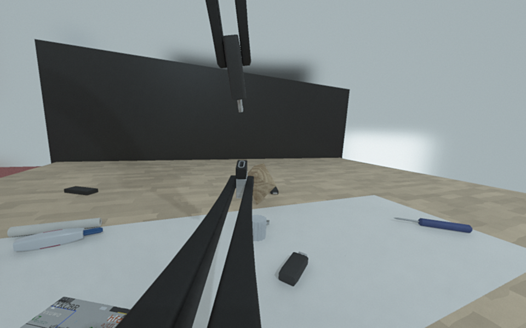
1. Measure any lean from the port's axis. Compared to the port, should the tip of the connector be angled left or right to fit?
Left.
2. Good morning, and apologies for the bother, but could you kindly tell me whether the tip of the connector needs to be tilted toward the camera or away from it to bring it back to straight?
Away
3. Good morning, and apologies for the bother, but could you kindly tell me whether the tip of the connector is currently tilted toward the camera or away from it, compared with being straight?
Toward
